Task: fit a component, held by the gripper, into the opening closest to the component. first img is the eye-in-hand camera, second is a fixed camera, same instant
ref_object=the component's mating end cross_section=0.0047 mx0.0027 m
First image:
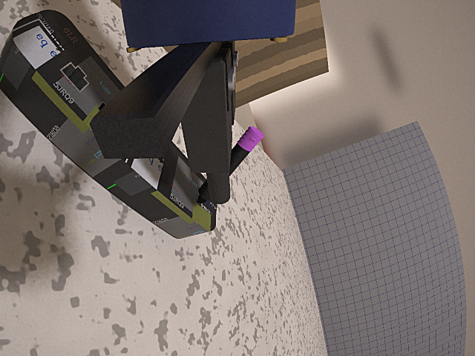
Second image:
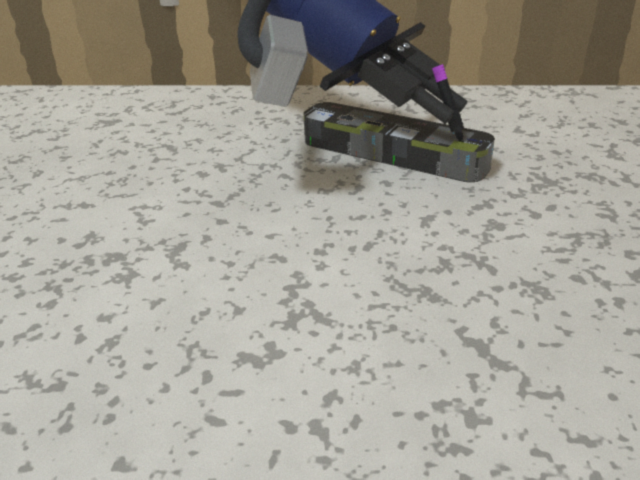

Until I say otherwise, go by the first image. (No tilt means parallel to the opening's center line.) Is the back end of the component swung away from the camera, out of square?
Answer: No
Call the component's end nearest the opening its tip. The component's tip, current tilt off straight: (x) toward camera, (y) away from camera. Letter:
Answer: y
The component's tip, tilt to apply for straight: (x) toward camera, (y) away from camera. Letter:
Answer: x
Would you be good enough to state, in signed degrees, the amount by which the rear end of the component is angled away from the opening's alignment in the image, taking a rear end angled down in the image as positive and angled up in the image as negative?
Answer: -25°
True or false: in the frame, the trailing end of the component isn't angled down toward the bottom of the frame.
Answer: True
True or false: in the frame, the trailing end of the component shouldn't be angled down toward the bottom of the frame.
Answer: False
